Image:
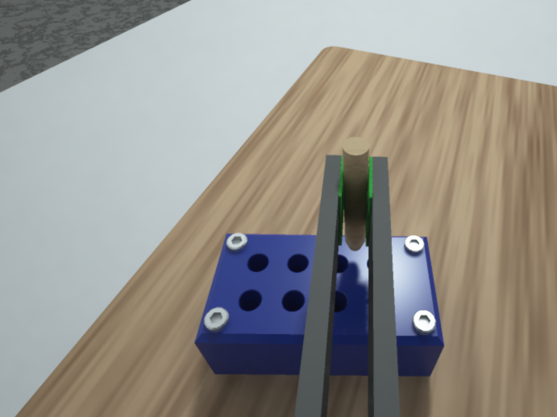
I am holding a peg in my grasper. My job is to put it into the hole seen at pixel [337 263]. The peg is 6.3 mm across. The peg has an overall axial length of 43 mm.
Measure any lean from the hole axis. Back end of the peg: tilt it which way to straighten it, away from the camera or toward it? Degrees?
Away from the camera, 2°

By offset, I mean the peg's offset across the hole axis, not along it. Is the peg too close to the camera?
No.

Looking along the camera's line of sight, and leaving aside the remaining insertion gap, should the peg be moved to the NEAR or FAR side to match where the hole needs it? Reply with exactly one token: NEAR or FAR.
NEAR

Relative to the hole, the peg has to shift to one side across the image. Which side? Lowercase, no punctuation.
left
